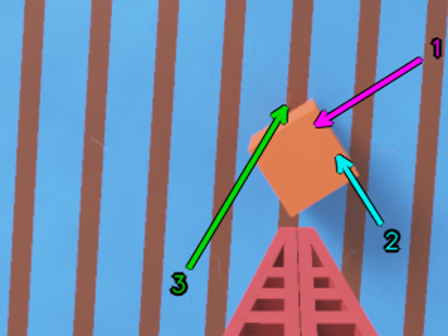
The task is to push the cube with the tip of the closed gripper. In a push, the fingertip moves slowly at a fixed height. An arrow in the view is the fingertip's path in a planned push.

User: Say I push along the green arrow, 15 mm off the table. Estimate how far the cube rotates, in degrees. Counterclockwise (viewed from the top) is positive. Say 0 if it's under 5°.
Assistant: -33
